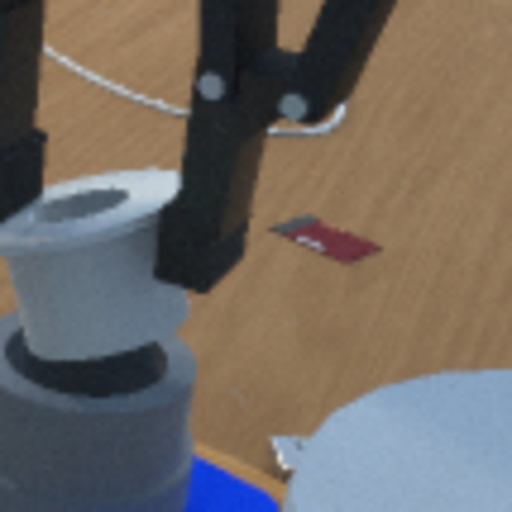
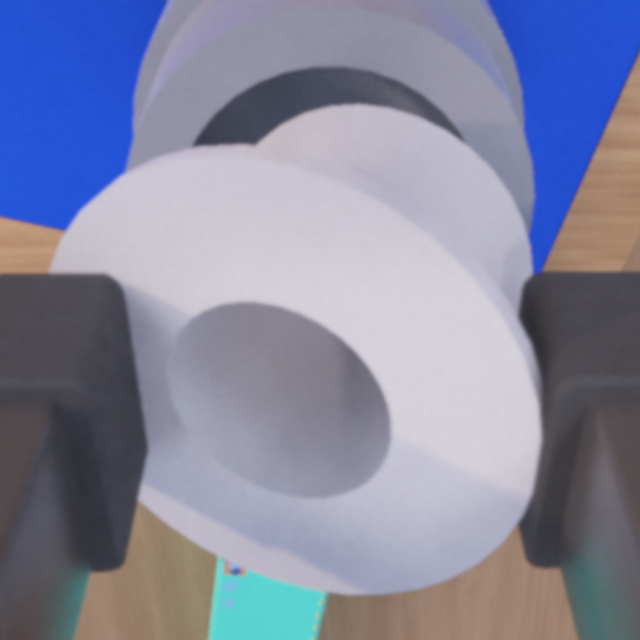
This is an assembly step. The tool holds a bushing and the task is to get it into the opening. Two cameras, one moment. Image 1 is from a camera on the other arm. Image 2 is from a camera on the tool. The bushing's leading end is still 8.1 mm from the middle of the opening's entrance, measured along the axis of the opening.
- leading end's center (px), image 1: (108, 327)
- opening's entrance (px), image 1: (86, 354)
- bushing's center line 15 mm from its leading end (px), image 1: (91, 255)
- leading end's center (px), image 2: (373, 259)
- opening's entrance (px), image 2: (330, 215)
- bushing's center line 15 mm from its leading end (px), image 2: (321, 338)
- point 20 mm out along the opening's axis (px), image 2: (331, 319)
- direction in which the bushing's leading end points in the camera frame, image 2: [0.34, -0.58, 0.74]
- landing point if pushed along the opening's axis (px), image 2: (370, 221)
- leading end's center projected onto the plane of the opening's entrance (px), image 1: (104, 362)

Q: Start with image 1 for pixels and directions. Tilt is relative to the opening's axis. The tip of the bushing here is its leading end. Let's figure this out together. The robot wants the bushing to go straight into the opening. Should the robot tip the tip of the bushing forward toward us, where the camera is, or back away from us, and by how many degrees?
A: Back away from us, 9 degrees.

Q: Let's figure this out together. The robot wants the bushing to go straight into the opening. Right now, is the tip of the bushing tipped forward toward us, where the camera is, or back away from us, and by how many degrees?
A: Forward toward us, 9 degrees.

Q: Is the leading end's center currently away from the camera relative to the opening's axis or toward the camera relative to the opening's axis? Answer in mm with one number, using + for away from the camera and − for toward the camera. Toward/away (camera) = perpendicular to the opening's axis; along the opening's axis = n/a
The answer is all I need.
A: -2.4

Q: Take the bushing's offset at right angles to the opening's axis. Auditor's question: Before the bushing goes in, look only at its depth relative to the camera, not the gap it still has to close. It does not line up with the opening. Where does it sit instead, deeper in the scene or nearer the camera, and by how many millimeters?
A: Nearer the camera, 2.4 mm

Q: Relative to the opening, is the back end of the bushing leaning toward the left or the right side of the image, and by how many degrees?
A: Toward the left side, 19 degrees
